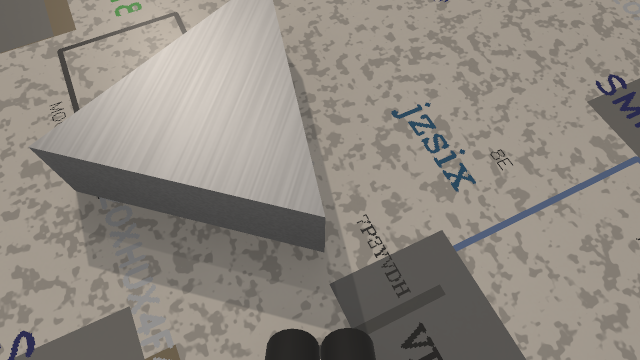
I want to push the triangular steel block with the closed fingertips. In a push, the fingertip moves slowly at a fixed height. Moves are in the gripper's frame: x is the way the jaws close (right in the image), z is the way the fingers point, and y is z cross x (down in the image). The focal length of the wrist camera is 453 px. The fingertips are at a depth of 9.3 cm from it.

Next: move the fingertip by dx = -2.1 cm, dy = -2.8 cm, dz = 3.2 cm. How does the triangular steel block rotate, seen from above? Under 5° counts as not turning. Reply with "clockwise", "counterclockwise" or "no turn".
counterclockwise
